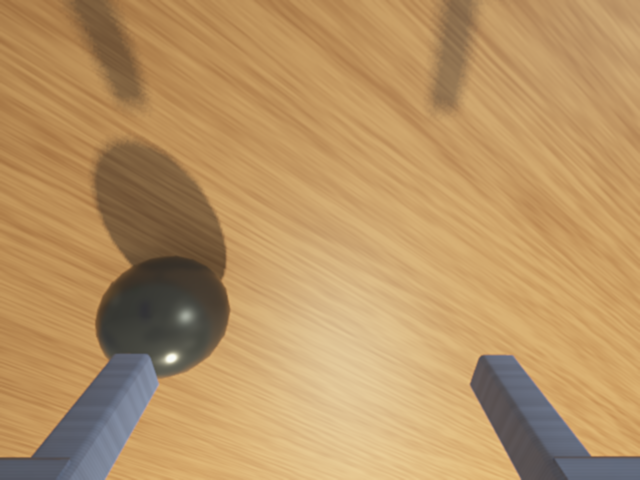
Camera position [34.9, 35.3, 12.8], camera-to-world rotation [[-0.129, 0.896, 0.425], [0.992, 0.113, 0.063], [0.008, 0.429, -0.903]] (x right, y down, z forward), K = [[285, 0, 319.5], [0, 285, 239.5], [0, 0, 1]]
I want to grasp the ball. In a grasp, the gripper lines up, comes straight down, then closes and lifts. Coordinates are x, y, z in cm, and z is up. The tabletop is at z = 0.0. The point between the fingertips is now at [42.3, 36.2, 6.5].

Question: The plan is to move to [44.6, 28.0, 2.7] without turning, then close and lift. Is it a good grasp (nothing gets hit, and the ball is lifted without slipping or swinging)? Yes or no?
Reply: Yes

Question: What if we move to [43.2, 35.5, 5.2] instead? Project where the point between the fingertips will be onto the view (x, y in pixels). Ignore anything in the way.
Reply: [292, 356]

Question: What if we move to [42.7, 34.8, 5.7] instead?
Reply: [273, 356]
